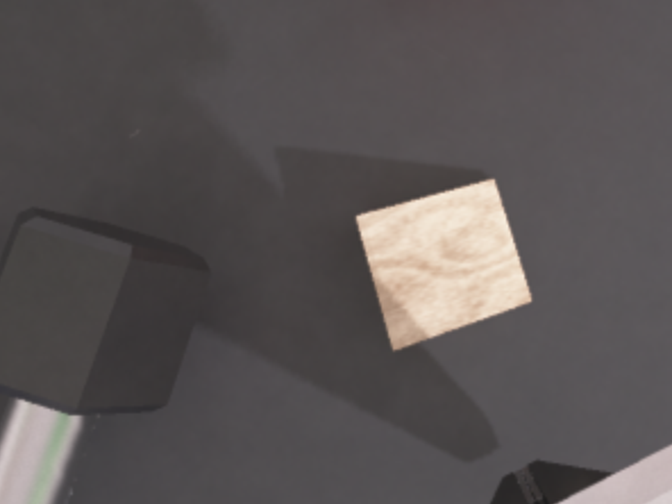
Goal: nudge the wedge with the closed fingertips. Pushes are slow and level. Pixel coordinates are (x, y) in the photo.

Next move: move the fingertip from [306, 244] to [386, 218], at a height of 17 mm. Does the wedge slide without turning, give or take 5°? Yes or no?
No
